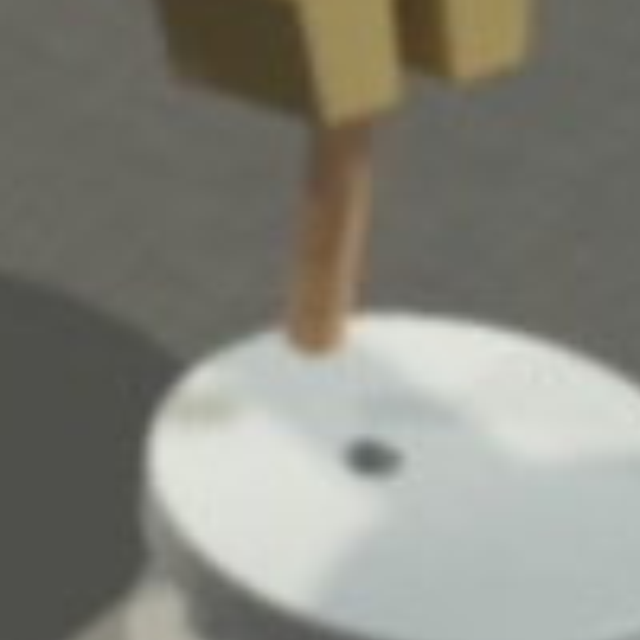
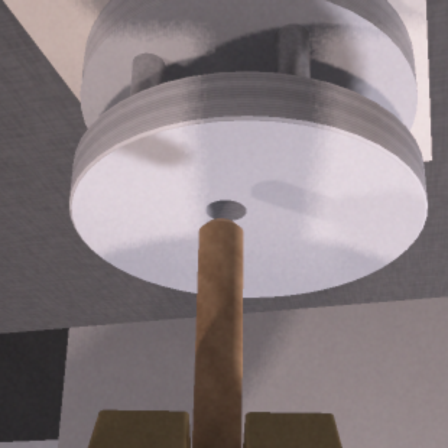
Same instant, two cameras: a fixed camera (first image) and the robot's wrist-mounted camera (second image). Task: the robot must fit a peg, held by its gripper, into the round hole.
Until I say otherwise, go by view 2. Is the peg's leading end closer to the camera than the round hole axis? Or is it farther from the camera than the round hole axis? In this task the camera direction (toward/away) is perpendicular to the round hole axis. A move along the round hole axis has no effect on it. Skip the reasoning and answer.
Closer

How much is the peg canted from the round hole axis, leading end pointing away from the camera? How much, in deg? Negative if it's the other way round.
0

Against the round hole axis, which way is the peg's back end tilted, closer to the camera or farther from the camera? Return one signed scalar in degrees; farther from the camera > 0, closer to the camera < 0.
0
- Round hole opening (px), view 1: (370,458)
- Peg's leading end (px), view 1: (312,345)
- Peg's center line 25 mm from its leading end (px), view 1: (341,133)
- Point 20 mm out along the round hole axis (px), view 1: (394,290)
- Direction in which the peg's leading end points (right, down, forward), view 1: [-0.04, 0.86, 0.51]
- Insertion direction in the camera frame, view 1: [-0.04, 0.86, 0.51]
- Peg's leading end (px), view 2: (221,225)
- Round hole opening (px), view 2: (226,210)
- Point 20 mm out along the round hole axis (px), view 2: (223,332)
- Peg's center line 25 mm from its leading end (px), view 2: (217,403)
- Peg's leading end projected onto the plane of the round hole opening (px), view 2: (222,175)
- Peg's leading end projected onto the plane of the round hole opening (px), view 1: (303,410)

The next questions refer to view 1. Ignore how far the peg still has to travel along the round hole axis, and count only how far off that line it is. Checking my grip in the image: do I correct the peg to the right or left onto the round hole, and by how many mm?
Right, 7 mm
